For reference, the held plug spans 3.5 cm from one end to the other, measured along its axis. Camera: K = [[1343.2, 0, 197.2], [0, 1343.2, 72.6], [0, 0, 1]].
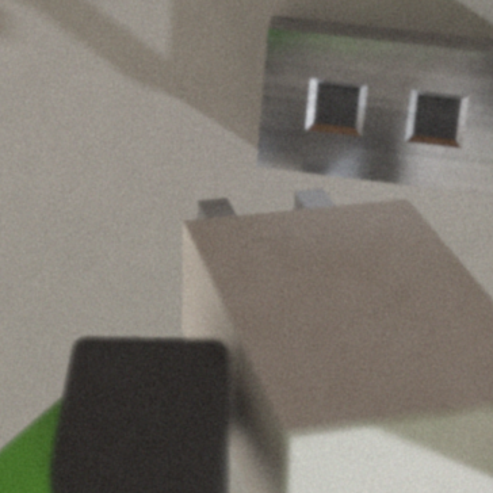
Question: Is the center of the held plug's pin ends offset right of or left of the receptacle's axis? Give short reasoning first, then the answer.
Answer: Tip at x=260, y=207, receptacle at x=386, y=113
Gap along the axis ≈ 3.6 mm
Pushed straight in, it lands at x=265, y=189
Its miss has a component of 104.1 px left
Scale that way ≈ 12.37 px/mm
Offset = 104.1 / 12.37 = 8.4 mm
Answer: Left
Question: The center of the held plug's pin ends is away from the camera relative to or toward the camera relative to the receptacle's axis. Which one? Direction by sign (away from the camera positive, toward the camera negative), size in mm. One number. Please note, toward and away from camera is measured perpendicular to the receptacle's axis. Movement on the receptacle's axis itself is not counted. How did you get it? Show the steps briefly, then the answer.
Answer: Tip at x=260, y=207, receptacle at x=386, y=113
Gap along the axis ≈ 3.6 mm
Pushed straight in, it lands at x=265, y=189
Its miss has a component of 97.4 px away from the camera
Scale that way ≈ 11.34 px/mm
Offset = 97.4 / 11.34 = 8.6 mm
Answer: 8.6
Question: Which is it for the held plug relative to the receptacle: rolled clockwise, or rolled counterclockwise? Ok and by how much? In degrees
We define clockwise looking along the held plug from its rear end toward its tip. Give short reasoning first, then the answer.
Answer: Across its tip, its midline runs from x=197, y=213 to x=322, y=201
Matched to the receptacle, that would run from x=197, y=210 to x=322, y=204
So it's rolled about 3° counterclockwise
Answer: Counterclockwise, 3 deg
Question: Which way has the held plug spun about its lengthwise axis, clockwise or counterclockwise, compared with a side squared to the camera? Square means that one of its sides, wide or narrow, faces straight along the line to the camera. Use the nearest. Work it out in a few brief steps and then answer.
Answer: Across its tip, its midline runs from x=197, y=213 to x=322, y=201
Square to the camera, that would run from x=205, y=241 to x=315, y=173
So it's rolled about 29° clockwise
Answer: Clockwise
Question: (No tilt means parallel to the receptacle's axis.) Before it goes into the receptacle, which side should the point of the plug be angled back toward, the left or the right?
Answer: It should be angled back toward the right.
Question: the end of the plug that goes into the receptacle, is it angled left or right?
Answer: left
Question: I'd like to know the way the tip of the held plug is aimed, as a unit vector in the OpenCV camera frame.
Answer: [-0.23, -0.35, 0.91]
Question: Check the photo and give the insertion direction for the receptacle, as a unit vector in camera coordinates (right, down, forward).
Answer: [0.16, -0.33, 0.93]
